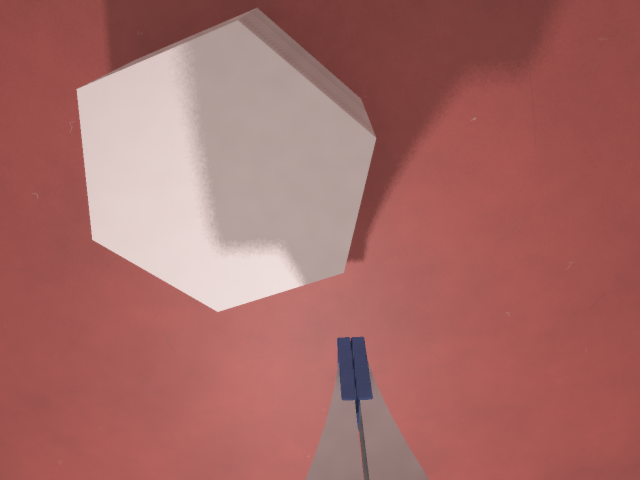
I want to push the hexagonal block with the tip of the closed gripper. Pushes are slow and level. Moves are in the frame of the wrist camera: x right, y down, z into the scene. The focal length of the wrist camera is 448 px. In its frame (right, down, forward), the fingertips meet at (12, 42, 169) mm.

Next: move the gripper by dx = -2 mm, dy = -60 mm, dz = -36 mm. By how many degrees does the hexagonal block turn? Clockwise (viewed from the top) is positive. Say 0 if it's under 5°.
-30

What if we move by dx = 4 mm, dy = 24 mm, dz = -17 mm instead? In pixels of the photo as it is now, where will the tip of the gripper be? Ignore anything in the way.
(365, 436)

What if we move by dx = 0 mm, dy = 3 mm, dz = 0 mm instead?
(350, 359)

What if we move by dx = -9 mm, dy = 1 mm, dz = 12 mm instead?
(327, 346)

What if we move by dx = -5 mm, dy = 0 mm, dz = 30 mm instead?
(334, 335)

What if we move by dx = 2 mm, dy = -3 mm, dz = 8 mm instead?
(354, 339)

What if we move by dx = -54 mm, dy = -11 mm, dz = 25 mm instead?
(221, 311)

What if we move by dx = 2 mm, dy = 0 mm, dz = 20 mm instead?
(351, 340)
